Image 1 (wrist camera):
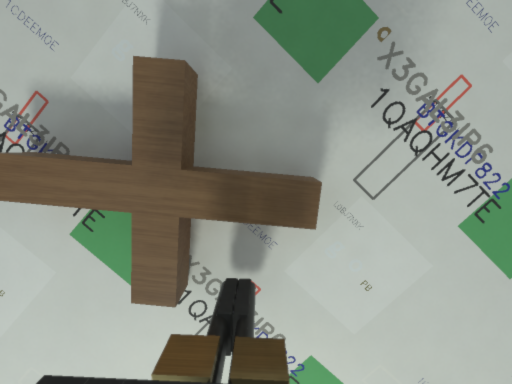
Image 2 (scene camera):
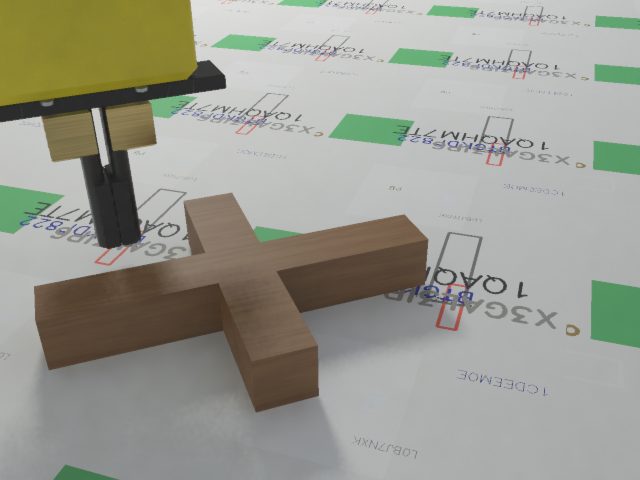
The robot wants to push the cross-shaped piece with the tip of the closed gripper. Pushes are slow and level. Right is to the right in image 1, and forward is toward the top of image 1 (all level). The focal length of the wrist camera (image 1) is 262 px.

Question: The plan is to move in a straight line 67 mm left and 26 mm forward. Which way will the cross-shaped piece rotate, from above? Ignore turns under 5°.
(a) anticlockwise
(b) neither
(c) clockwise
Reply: c
